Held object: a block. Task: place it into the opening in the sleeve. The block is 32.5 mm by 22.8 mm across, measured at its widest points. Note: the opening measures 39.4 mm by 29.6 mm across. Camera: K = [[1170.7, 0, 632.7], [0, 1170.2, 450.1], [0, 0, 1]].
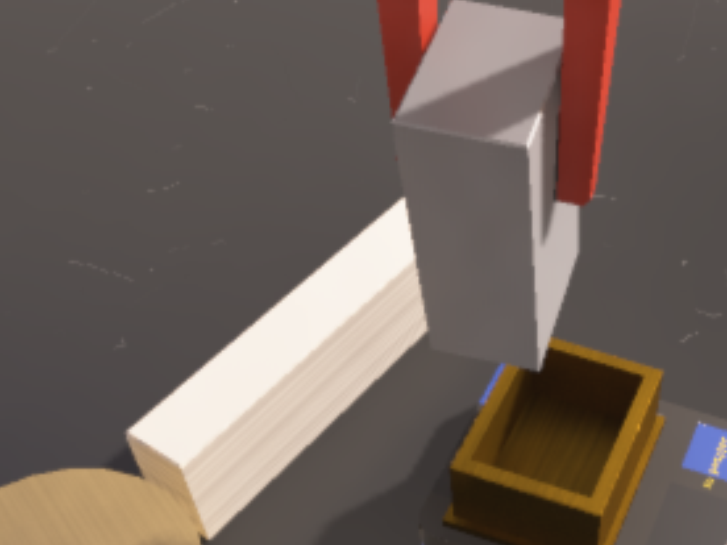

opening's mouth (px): (560, 416)
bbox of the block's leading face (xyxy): [434, 236, 575, 370]
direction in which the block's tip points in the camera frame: [-0.04, 0.53, 0.85]

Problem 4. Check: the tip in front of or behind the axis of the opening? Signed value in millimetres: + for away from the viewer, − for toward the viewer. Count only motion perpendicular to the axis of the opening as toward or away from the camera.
-0.4

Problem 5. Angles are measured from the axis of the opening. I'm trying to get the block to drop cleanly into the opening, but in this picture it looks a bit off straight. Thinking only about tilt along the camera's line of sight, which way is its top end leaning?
Toward the camera

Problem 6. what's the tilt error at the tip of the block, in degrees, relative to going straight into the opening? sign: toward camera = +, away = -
-5°

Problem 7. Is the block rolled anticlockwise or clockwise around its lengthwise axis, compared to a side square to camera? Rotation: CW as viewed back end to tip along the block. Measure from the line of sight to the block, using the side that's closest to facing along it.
clockwise

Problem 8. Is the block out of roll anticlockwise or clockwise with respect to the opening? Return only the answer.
anticlockwise

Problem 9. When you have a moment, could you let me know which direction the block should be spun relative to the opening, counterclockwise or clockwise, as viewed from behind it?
Clockwise
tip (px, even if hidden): (506, 301)

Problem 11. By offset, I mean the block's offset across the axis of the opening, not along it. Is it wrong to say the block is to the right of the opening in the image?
Yes

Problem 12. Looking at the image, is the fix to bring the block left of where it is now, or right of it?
The fix is to bring it right.

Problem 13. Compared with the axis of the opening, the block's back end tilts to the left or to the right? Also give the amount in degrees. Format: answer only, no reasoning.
2° left

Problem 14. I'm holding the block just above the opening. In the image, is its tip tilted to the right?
Yes
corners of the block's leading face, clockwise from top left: (478, 236), (575, 255), (537, 370), (434, 349)
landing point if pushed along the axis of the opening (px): (508, 416)
